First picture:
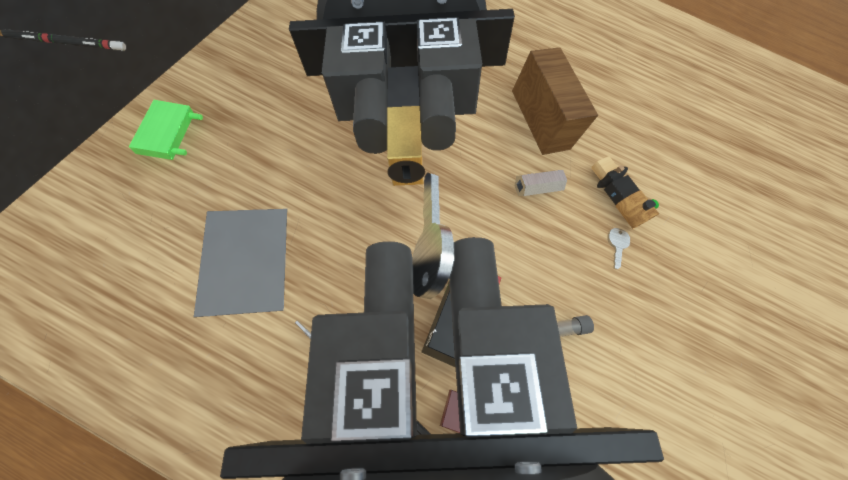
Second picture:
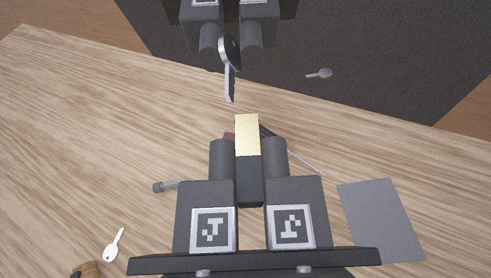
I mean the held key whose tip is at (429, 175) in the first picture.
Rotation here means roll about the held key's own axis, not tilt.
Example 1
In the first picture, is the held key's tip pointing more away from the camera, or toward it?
Away
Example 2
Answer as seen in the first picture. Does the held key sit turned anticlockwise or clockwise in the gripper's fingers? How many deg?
27° clockwise
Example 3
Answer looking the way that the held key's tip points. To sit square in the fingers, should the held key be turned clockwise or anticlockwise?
Anticlockwise
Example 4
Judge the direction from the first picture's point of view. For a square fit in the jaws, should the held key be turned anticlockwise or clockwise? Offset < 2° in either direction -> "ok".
Anticlockwise
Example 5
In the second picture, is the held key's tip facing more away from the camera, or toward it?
Toward
